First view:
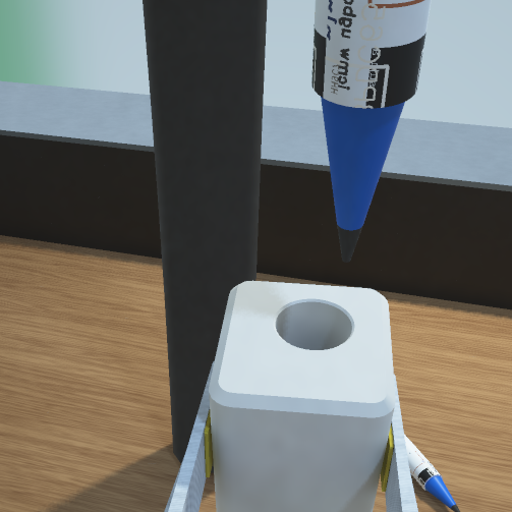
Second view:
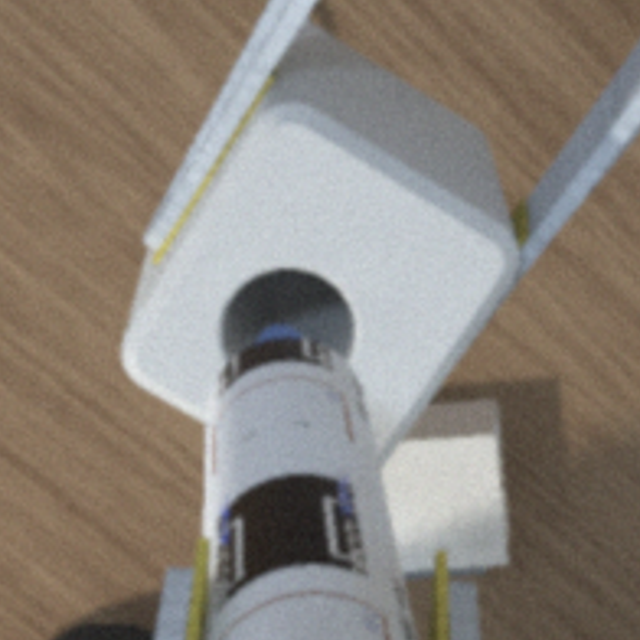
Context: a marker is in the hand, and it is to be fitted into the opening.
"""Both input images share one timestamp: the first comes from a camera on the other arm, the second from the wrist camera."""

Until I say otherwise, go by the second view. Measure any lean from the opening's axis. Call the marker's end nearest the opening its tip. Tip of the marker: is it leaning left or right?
Left.

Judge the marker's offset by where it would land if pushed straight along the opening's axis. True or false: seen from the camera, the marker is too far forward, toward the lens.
True

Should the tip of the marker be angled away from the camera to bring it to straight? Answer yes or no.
no

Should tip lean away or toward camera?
toward

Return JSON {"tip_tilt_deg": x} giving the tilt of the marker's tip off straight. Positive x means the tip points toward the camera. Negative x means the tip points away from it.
{"tip_tilt_deg": -3}

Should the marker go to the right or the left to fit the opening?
It should go to the right.

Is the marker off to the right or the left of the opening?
It's off to the left.
